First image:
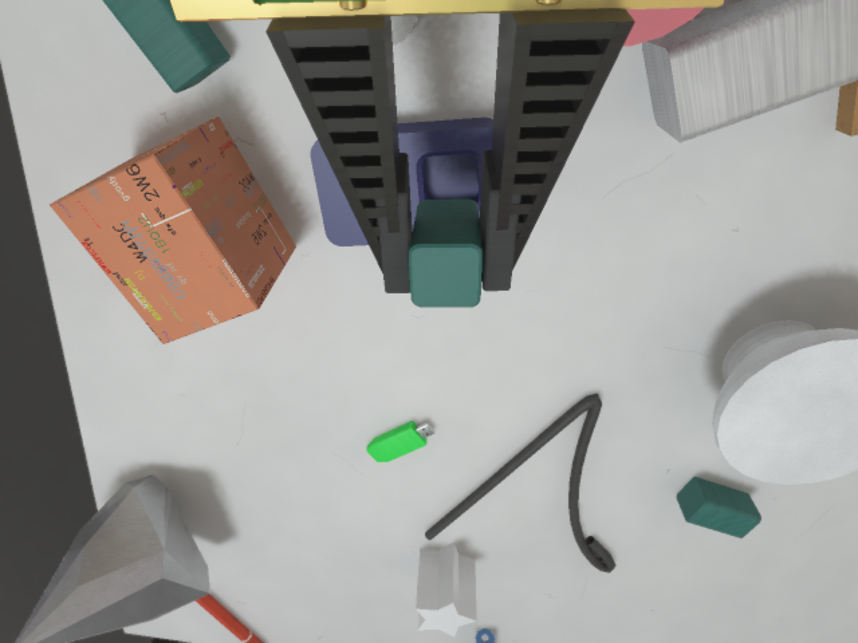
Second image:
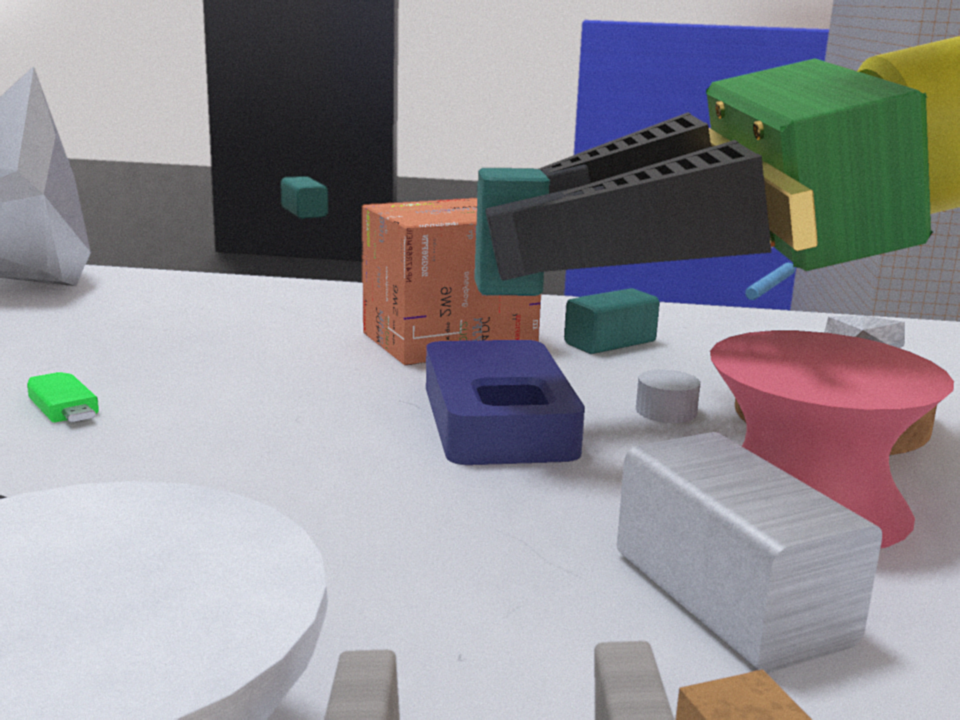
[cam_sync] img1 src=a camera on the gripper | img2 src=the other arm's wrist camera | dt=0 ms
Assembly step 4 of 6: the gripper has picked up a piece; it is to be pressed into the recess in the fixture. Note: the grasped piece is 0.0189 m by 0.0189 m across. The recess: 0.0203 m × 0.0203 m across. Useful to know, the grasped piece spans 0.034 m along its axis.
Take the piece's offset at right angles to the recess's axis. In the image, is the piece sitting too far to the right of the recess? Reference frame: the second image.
No
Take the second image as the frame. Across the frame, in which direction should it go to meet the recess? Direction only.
right
